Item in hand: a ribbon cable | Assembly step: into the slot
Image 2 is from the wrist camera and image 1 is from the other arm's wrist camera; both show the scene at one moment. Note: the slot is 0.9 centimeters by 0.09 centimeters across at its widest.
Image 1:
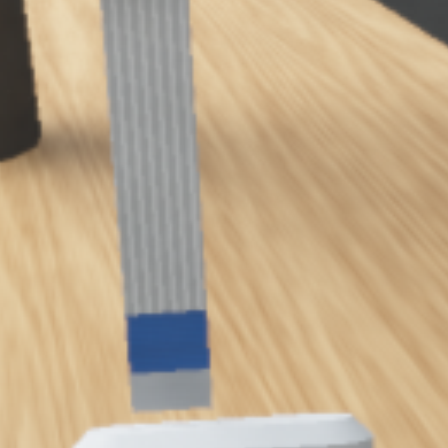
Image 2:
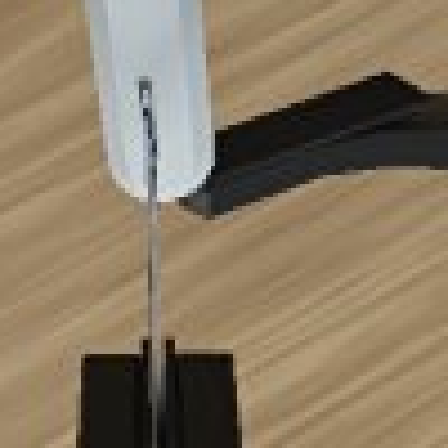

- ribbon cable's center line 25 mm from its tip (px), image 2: (153, 253)
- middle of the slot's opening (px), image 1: (173, 425)
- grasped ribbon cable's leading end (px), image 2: (150, 126)
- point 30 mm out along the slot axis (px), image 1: (153, 120)
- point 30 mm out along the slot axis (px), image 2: (152, 274)
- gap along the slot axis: 1.6 mm
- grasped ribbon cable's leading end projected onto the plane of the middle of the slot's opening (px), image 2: (150, 119)
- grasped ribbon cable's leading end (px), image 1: (172, 410)
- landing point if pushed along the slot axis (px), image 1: (173, 425)
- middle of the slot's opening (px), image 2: (149, 119)
